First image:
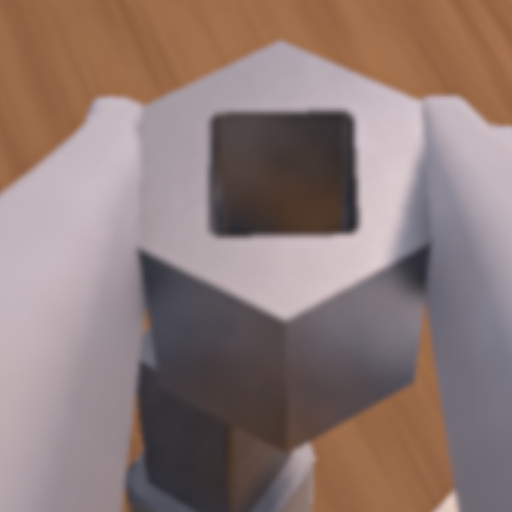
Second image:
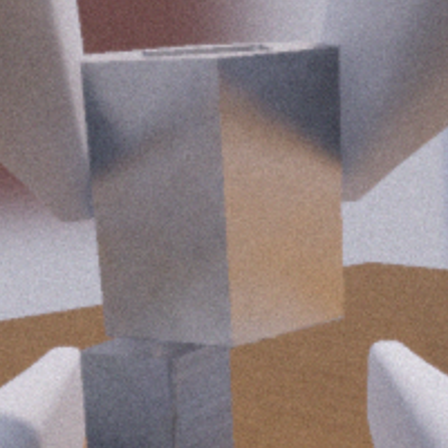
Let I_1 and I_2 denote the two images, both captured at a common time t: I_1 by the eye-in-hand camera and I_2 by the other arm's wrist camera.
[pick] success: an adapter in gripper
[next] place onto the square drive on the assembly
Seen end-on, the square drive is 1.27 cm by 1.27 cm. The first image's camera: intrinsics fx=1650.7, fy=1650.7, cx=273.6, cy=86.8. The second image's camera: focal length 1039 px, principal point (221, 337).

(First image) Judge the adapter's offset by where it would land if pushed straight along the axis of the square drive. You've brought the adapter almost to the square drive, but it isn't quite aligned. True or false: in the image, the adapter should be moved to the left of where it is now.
True
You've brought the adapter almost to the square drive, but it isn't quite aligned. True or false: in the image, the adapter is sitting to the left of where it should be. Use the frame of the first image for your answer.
False
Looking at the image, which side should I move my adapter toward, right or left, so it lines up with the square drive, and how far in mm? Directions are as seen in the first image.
Left, 7.4 mm
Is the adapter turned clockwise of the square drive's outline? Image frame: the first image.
No.
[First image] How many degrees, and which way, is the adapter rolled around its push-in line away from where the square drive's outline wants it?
34° counterclockwise.
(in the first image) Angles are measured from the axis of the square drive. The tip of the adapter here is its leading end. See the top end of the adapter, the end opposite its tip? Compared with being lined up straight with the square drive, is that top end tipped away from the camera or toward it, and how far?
Toward the camera, 7 degrees.
